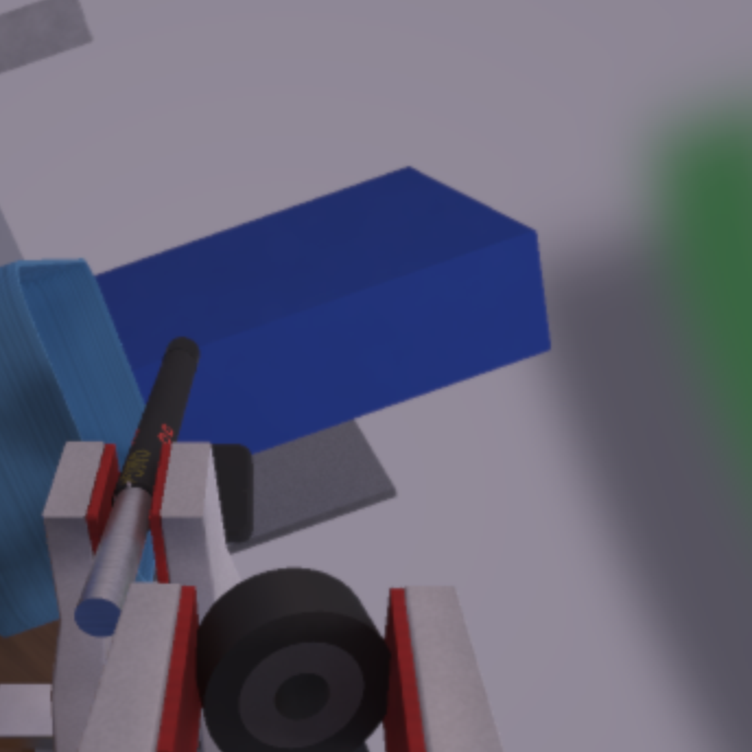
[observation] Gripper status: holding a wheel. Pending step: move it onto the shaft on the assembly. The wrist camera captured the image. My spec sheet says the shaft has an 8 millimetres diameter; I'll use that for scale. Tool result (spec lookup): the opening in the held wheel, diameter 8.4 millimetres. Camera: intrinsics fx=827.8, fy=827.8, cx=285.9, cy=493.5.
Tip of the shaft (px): (98, 617)
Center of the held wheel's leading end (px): (281, 644)
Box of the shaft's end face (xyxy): [74, 597, 123, 637]
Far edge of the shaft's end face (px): (97, 637)
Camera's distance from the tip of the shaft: 14.0 cm
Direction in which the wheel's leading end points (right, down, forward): [-0.23, -0.40, 0.89]
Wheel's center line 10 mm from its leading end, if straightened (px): (281, 687)
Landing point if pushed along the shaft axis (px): (281, 631)
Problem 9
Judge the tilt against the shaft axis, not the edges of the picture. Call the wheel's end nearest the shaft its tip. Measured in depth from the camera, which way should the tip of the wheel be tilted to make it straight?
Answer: Toward the camera
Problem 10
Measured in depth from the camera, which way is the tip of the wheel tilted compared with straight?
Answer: Away from the camera
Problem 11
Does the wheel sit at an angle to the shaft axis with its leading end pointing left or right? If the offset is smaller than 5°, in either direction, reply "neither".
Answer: Left
